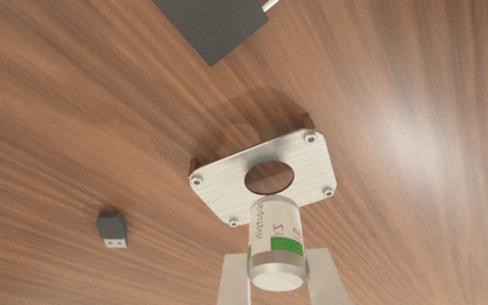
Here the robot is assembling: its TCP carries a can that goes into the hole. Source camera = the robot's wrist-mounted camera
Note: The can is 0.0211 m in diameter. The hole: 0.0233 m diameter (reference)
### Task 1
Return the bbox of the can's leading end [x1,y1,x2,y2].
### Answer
[254, 194, 293, 217]
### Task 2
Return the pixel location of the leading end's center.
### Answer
(273, 206)
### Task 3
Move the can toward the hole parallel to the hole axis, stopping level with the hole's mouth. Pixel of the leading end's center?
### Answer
(270, 188)
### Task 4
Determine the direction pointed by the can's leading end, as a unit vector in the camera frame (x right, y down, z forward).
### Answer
[0.05, -0.67, 0.74]
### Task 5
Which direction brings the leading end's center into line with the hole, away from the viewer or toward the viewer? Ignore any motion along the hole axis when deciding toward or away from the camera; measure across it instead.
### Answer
toward
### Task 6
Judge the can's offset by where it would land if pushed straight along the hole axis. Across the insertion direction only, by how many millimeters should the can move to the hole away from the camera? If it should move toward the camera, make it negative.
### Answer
-6 mm
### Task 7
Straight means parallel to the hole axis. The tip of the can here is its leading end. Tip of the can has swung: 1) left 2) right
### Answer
2
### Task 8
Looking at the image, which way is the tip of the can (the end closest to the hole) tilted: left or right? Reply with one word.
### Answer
right
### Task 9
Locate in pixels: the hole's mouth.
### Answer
(269, 179)
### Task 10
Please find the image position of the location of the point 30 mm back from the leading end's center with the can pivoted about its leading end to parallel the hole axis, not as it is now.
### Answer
(288, 277)
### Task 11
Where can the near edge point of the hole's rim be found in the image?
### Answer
(265, 161)
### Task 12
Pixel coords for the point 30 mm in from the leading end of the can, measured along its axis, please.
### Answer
(277, 277)
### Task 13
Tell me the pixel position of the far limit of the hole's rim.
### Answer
(272, 194)
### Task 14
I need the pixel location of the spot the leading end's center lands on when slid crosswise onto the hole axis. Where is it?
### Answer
(273, 197)
